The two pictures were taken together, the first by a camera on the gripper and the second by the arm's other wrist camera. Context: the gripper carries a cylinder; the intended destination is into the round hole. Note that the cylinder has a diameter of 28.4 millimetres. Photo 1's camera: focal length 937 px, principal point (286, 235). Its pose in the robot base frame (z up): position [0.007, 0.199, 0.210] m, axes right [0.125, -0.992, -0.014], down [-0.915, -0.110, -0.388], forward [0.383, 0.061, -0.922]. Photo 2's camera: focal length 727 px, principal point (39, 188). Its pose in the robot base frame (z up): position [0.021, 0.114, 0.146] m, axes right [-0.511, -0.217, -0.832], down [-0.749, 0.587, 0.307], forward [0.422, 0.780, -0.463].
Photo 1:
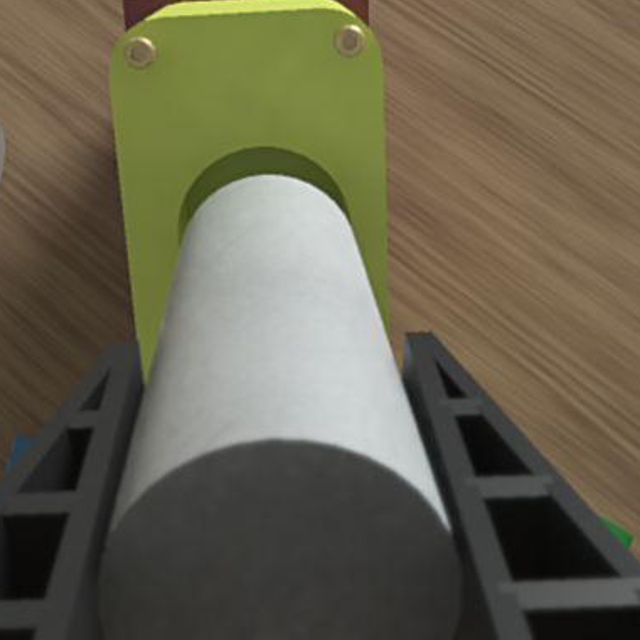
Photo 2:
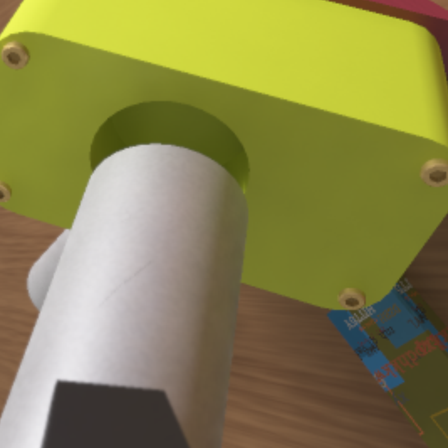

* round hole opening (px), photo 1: (264, 231)
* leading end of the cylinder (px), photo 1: (268, 261)
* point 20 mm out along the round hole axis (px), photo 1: (265, 270)
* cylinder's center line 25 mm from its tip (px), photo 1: (270, 321)
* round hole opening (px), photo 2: (167, 168)
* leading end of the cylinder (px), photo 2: (164, 209)
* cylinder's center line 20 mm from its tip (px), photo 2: (144, 294)
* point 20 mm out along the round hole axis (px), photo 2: (147, 241)
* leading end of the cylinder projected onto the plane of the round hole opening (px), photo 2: (175, 168)
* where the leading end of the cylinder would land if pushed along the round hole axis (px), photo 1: (268, 239)

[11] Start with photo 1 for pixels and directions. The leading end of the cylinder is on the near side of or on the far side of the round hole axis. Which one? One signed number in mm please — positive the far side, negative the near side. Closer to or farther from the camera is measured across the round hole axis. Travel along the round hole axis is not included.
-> 1

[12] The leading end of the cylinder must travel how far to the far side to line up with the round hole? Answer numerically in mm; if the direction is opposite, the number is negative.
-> -1

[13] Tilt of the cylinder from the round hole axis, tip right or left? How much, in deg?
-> 0°
